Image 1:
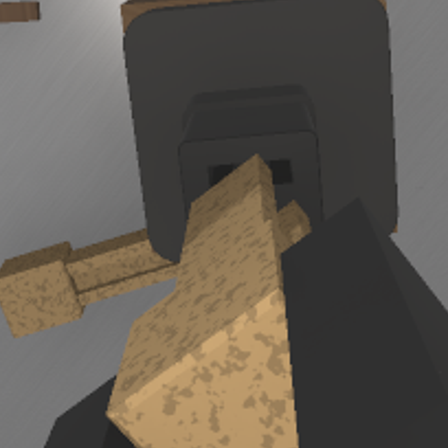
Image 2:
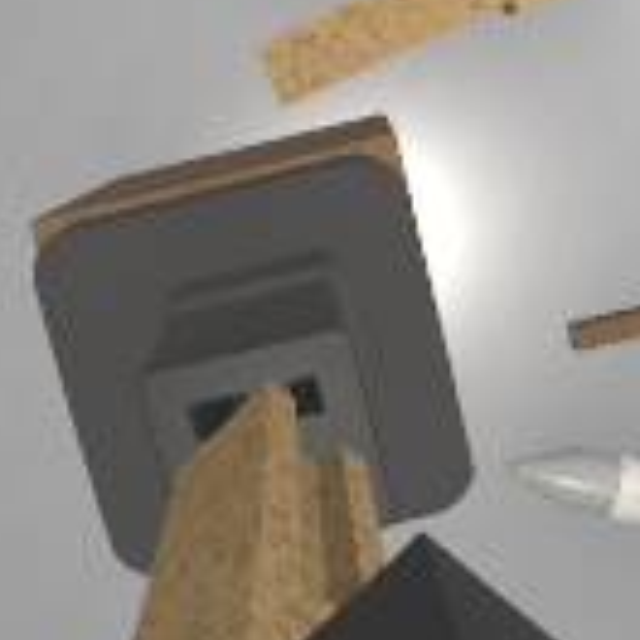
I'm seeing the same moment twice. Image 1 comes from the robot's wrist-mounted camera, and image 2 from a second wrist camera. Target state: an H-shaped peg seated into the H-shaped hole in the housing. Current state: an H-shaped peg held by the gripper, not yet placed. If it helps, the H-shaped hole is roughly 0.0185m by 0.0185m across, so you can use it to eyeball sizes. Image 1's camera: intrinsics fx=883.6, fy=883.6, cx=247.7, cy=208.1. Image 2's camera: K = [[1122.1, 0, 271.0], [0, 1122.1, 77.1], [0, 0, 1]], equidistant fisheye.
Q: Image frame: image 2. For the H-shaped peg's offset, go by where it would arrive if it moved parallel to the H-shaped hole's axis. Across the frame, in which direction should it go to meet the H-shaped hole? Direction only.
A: left
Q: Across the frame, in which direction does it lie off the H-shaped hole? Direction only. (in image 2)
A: right
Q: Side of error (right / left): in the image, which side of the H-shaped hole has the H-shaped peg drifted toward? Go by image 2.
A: Right
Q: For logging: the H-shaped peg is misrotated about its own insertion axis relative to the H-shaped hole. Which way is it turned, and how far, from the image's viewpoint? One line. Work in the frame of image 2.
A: counterclockwise 33 degrees
